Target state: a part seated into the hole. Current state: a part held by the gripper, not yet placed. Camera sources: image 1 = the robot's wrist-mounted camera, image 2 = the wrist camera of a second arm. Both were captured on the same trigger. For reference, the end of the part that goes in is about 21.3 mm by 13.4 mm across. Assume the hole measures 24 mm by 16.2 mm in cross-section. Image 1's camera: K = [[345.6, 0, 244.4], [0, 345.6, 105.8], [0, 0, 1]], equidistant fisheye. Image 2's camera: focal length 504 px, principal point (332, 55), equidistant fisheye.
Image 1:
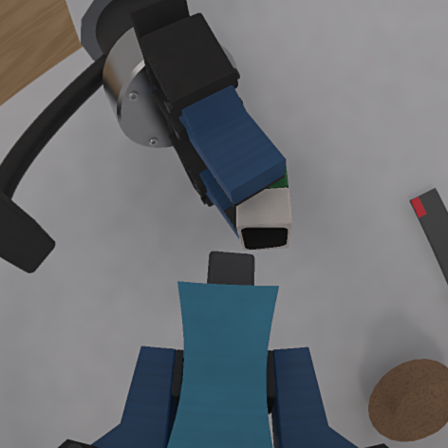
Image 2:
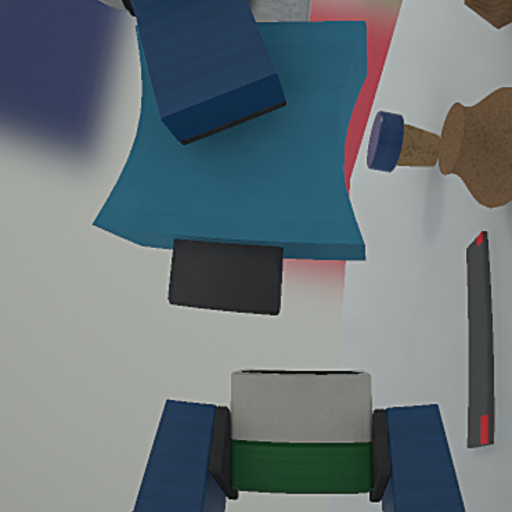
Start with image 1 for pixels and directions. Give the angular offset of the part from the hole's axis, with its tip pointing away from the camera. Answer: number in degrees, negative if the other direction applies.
-2
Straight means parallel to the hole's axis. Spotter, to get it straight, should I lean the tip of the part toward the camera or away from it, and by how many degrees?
Away from the camera, 2°
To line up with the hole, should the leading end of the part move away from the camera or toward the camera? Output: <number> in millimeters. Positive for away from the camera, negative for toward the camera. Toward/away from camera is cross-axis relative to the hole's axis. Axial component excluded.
+13.1
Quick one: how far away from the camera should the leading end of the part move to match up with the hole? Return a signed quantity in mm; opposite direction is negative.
+13.1
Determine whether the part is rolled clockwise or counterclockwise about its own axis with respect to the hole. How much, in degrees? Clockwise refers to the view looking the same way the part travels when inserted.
clockwise, 5 deg
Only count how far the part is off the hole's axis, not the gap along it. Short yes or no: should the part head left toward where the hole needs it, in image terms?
No
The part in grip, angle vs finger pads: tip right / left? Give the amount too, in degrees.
right, 3 deg
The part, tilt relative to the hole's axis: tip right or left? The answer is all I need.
right
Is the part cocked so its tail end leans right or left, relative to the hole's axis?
left
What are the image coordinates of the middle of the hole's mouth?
(265, 238)
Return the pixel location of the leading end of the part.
(232, 260)
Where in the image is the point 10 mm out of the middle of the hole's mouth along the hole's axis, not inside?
(266, 264)
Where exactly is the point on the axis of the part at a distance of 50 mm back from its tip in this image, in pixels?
(225, 416)
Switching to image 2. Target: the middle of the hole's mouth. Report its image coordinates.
(302, 372)
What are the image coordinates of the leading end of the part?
(229, 311)
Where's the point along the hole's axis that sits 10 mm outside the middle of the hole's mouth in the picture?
(302, 326)
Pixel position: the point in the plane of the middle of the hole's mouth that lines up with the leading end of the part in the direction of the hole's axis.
(227, 371)
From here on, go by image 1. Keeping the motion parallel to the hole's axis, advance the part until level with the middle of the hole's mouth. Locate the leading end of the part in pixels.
(232, 226)
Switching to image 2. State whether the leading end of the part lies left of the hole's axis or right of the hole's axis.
left
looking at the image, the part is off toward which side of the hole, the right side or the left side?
the left side
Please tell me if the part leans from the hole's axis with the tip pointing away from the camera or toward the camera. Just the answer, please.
away
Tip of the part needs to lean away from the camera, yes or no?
No
